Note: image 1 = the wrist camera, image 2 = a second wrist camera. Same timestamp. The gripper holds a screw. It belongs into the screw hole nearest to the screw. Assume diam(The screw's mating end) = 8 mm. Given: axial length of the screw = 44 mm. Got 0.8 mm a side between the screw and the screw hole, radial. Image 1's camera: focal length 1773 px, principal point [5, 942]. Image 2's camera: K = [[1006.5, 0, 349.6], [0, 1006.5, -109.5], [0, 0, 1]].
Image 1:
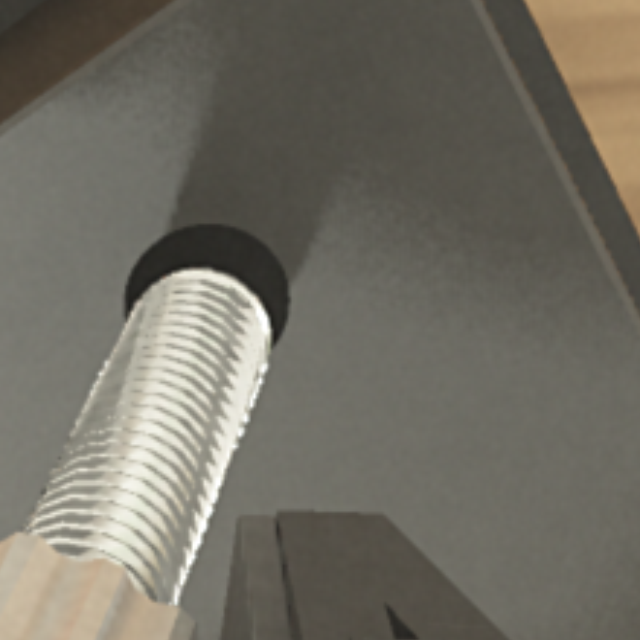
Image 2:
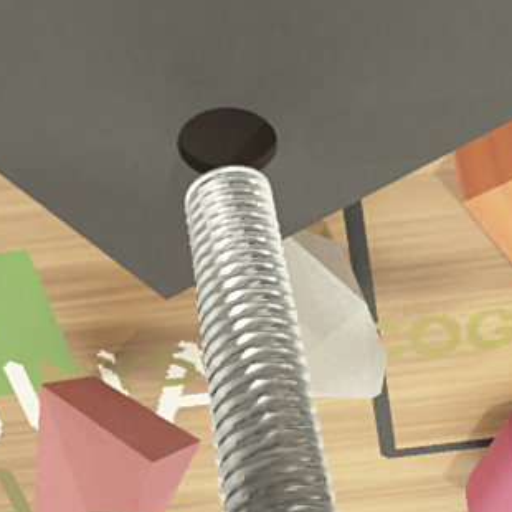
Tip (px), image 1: [201, 336]
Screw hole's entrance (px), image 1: [206, 305]
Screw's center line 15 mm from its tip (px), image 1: [141, 469]
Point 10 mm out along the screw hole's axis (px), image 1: [201, 394]
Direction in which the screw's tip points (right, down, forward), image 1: [0.27, -0.67, 0.69]
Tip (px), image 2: [227, 192]
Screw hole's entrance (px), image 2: [227, 144]
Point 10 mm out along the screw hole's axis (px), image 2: [222, 229]
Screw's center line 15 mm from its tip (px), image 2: [252, 342]
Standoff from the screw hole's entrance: 5.2 mm
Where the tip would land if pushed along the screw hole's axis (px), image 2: [229, 150]
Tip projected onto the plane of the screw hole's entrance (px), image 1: [204, 291]
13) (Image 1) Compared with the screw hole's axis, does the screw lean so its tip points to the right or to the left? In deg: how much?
9.6 degrees right
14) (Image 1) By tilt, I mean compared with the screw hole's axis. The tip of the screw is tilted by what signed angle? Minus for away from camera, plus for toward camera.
-2.5°
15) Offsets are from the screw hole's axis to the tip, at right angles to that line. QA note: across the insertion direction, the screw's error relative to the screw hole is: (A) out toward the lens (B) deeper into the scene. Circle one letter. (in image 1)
A
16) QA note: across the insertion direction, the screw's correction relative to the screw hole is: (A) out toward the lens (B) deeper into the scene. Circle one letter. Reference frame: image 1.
B
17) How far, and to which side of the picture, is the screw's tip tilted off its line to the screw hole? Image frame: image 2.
9.8° to the left
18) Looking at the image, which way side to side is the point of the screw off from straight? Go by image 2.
Left
